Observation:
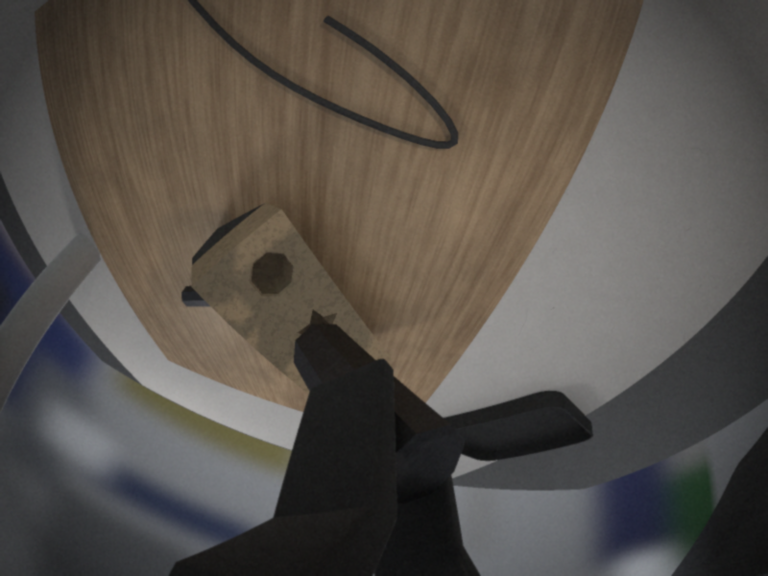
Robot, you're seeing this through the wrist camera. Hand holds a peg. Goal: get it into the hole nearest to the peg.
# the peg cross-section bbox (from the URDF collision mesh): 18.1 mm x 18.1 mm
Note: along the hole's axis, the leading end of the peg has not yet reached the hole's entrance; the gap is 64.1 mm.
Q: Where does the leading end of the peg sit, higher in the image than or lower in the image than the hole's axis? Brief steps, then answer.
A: Tip at (320, 349), hole at (273, 274)
Gap along the axis ≈ 64.1 mm
Pushed straight in, it lands at (270, 284)
Its miss has a component of 9.6 px down in the image
Scale that way ≈ 1.92 px/mm
Offset = 9.6 / 1.92 = 5.0 mm
=> lower
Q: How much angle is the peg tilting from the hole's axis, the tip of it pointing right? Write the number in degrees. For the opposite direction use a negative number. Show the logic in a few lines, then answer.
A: Tip at (320, 349)
50 mm back along its center line: (405, 449)
If it were straight, that would be at (419, 460)
The difference has a component of 16.3 px left
At about 4.57 px/mm, that's 16.3 / 4.57 = 3.6 mm
Its back end leans asin(3.6 / 50) = 4° that way, so its tip points right
=> 4
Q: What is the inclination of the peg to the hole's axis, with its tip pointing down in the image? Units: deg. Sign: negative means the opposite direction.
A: 7
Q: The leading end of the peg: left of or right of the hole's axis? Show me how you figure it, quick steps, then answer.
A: Tip at (320, 349), hole at (273, 274)
Gap along the axis ≈ 64.1 mm
Pushed straight in, it lands at (270, 284)
Its miss has a component of 3.4 px left
Scale that way ≈ 1.97 px/mm
Offset = 3.4 / 1.97 = 1.7 mm
=> left
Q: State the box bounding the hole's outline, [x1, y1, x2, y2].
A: [251, 253, 293, 294]
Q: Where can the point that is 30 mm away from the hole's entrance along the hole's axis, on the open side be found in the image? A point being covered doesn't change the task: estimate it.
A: (291, 296)
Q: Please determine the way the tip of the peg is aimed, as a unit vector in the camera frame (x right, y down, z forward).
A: [-0.48, -0.22, 0.85]
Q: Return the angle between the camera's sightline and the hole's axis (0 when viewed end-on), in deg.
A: 22
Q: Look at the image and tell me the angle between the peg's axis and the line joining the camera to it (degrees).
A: 30
